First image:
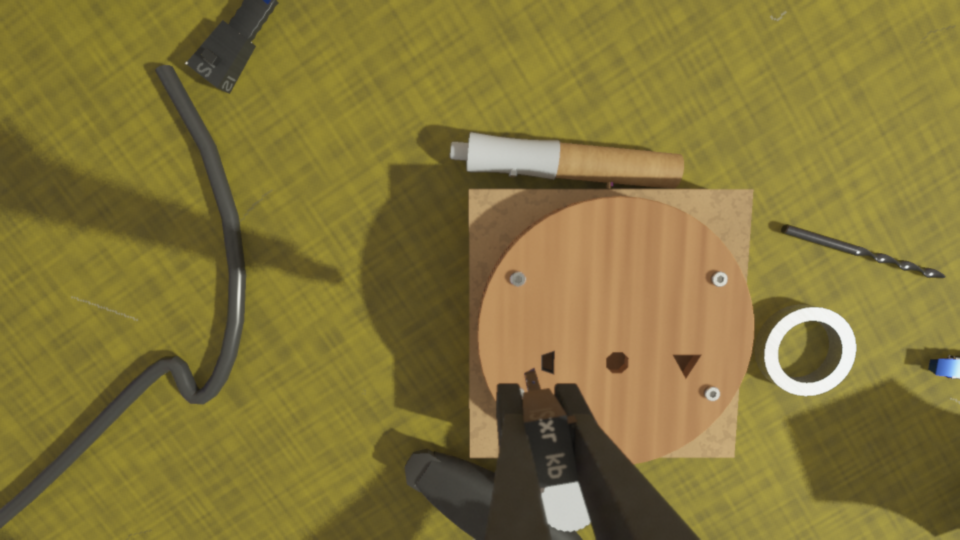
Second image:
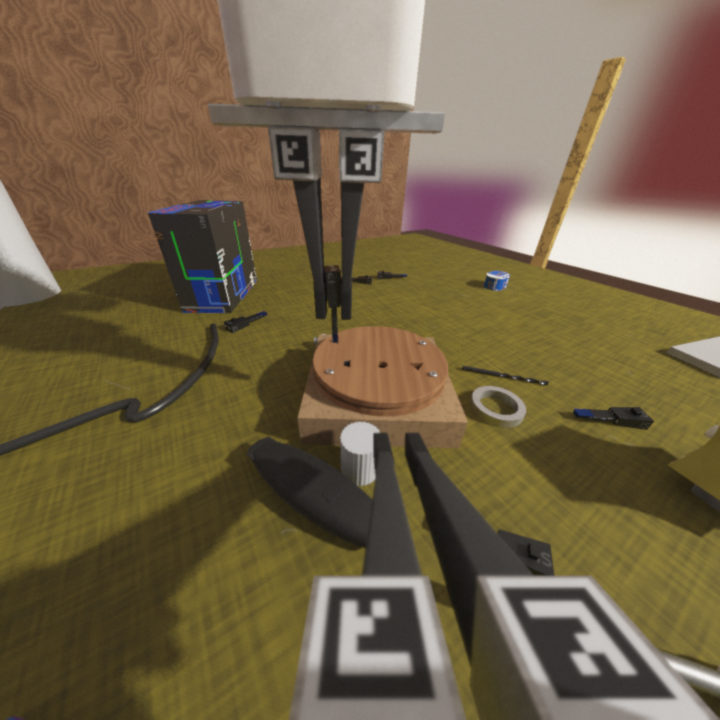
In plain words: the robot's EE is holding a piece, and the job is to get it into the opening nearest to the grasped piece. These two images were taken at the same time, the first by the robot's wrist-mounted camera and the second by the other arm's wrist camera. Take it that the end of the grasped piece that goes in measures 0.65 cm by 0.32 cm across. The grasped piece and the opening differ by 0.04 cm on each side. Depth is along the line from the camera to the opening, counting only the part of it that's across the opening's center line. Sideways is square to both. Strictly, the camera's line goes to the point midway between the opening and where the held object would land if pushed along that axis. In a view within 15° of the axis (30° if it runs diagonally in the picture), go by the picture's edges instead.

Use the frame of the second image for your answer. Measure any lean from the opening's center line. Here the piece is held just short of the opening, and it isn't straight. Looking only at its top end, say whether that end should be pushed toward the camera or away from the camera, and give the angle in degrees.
Toward the camera, 3°

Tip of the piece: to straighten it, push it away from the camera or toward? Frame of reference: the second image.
Away

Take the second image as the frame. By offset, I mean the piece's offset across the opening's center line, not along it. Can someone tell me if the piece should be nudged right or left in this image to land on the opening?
It should be nudged right.

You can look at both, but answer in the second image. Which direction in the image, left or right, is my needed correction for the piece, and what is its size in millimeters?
Right, 7.1 mm

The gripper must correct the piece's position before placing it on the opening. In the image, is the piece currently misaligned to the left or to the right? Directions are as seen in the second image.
To the left

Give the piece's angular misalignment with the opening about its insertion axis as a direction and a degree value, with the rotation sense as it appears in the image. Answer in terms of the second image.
anticlockwise 11 deg

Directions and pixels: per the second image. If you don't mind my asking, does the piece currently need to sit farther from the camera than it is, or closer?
closer

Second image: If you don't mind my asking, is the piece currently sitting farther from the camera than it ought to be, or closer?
farther

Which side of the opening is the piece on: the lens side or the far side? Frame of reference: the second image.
the far side
